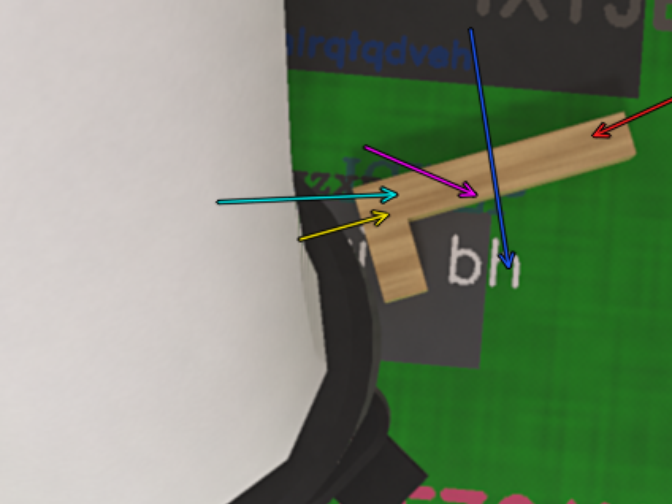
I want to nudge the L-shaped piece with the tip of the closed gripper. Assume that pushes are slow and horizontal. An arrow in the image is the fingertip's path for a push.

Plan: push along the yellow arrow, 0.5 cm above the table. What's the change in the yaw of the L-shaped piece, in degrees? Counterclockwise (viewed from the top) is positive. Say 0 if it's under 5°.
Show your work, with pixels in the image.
The push goes from [300, 239] to [386, 214].
In the image, it goes mostly right.
The center of mass is at [473, 191].
The push's line passes through the center of mass.
Pushing right, through the center of mass, slides it with almost no turn.
Answer: 0
